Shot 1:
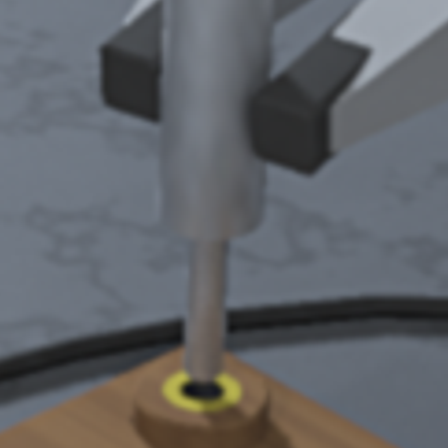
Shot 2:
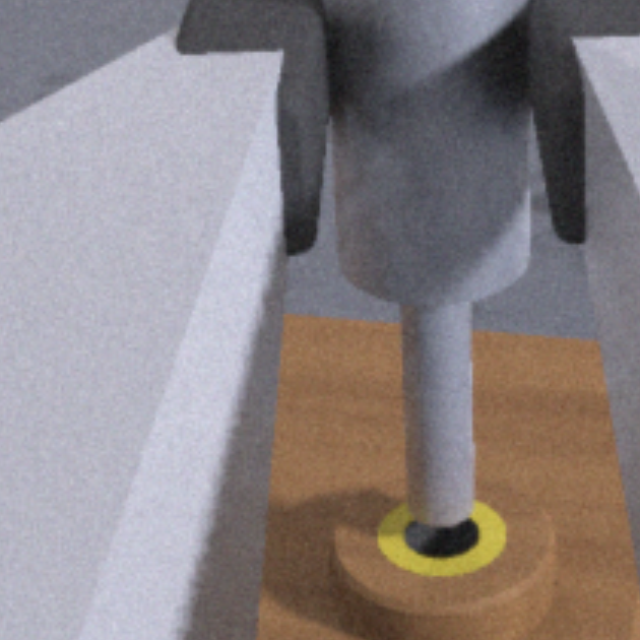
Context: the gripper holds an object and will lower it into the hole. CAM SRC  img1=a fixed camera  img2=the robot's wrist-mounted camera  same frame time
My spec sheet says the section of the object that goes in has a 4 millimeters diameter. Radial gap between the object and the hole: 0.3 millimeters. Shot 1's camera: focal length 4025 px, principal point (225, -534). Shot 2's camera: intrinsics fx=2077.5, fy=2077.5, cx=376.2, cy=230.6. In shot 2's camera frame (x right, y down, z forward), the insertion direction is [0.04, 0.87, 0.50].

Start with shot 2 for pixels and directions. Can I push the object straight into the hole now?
Yes. It's lined up and straight, so slide it straight in.

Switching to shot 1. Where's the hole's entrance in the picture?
(202, 390)

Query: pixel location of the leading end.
(203, 375)

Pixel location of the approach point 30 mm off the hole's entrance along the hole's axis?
(214, 120)

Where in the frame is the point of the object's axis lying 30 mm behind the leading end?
(215, 104)

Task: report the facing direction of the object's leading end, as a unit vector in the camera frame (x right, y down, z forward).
[-0.04, 0.95, 0.30]

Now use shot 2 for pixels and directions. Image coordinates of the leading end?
(441, 513)

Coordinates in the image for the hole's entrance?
(441, 535)

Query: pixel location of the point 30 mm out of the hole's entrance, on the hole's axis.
(426, 86)

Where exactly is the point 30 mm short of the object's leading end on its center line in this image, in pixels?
(427, 59)

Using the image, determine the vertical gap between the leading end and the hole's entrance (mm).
1.7 mm

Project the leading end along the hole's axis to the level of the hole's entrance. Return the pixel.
(441, 535)

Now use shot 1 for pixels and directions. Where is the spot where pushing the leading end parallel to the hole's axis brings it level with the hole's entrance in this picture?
(202, 390)
